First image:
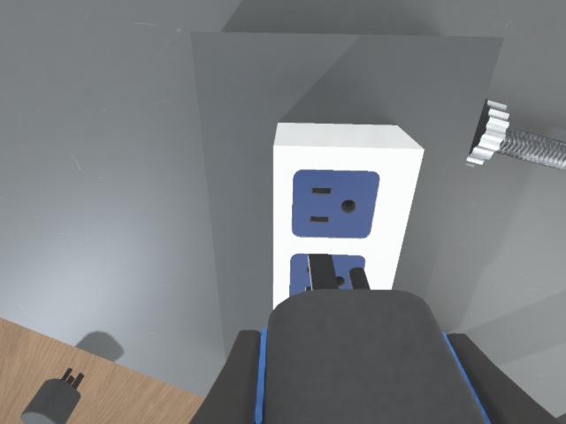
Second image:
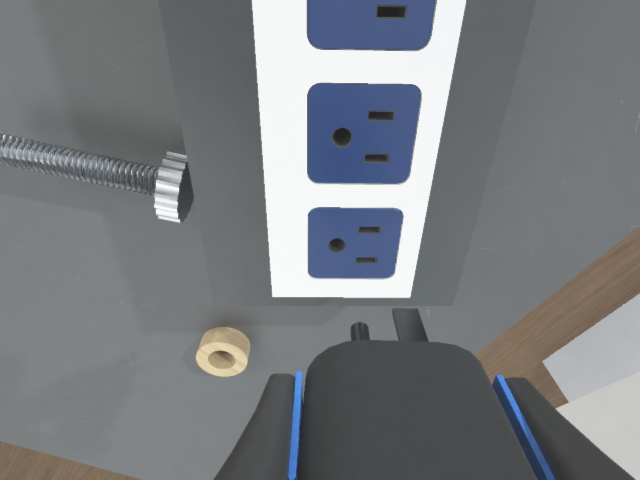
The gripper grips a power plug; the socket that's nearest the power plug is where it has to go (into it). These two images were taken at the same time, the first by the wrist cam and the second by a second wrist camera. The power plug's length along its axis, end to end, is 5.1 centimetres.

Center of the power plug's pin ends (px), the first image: (335, 271)
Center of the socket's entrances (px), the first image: (333, 206)
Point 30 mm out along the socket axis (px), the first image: (344, 251)
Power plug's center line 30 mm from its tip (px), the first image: (357, 374)
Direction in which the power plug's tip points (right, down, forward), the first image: [-0.01, -0.55, 0.83]
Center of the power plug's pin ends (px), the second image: (381, 328)
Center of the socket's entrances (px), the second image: (353, 245)
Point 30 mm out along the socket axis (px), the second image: (363, 302)
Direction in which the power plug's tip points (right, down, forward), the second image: [0.03, -0.46, 0.89]
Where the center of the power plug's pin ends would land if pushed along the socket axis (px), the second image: (363, 245)
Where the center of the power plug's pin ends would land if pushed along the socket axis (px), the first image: (324, 206)
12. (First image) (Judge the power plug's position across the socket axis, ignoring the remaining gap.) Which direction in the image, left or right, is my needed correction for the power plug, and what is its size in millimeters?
Right, 3.6 mm
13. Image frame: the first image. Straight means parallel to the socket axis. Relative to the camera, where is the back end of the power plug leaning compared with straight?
Away from the camera
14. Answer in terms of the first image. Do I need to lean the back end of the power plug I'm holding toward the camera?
Yes.
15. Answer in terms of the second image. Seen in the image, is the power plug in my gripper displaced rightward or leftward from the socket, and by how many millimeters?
Rightward, 3.6 mm
